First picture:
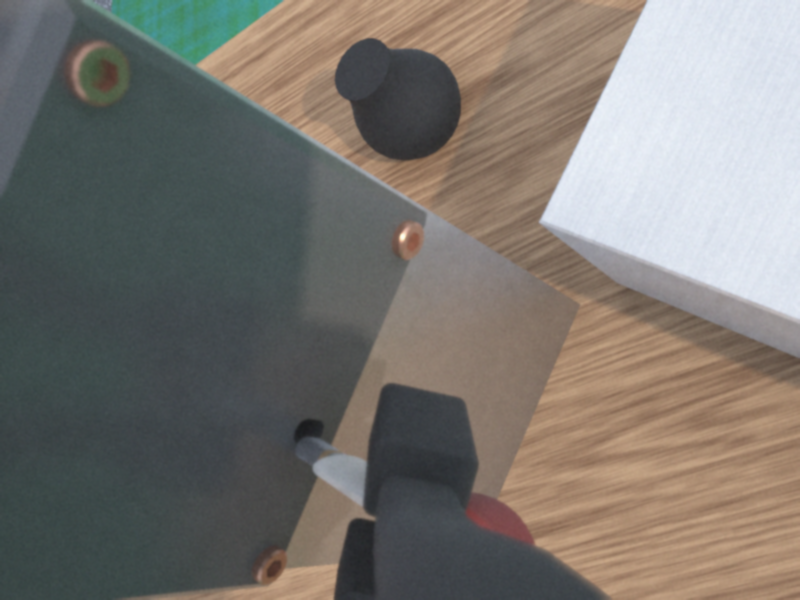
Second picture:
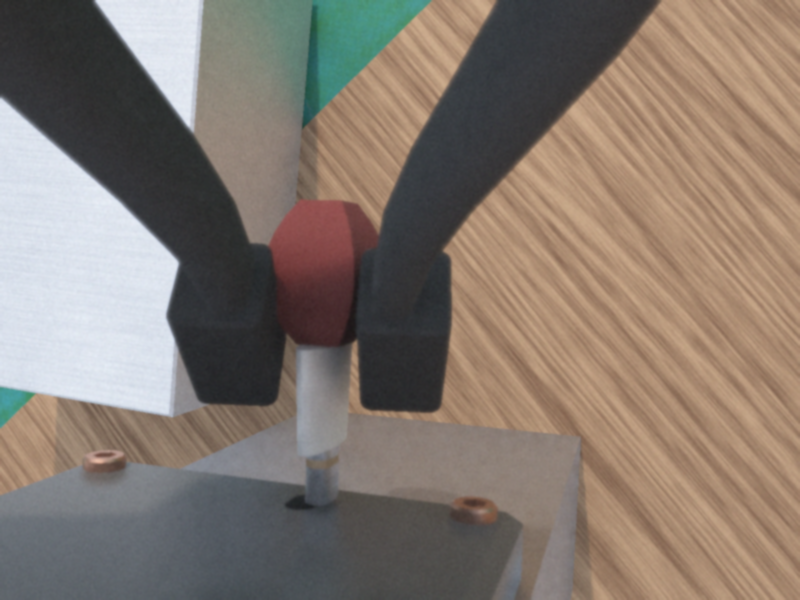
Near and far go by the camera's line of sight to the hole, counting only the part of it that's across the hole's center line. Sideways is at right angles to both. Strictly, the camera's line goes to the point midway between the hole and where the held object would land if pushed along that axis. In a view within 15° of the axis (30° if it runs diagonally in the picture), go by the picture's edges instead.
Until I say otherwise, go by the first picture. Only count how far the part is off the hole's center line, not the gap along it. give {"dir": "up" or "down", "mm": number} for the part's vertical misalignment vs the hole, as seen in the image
{"dir": "down", "mm": 2}

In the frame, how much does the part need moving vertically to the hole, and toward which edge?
2 mm, toward the top edge

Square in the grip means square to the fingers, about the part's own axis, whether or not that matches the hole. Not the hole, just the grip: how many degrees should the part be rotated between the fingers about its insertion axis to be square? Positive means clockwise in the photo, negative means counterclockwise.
-16°

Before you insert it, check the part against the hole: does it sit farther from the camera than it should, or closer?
Farther

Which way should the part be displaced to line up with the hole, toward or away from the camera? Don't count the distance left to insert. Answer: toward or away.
toward

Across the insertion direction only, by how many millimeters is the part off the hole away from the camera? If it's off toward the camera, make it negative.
+1 mm
